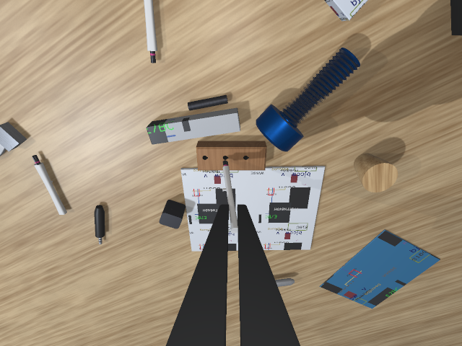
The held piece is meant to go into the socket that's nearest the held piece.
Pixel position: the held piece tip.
[224, 161]
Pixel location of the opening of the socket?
[225, 157]
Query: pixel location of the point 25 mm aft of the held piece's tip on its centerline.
[228, 182]
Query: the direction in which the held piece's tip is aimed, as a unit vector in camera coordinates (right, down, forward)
[-0.13, -0.72, 0.69]
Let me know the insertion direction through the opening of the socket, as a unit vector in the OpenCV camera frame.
[0.00, -0.48, 0.88]
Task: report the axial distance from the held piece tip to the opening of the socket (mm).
5
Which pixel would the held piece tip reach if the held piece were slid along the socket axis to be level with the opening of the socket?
[225, 159]
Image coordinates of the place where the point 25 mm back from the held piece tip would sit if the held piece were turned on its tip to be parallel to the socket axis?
[224, 175]
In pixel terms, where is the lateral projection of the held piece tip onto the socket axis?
[225, 160]
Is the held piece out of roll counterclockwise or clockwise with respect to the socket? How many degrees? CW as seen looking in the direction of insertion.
Can't tell exactly from this view: probably between 42° clockwise and 10° counterclockwise. I'd look again from closer, or from another side.
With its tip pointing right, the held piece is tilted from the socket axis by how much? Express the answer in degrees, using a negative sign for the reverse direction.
-8
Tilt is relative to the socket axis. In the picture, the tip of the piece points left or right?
left
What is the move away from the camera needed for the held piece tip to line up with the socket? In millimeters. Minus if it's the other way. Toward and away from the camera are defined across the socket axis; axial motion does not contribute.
-1
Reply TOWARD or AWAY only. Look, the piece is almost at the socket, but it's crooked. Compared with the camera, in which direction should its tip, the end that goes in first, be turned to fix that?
AWAY
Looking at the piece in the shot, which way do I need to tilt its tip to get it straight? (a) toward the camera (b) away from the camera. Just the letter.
b
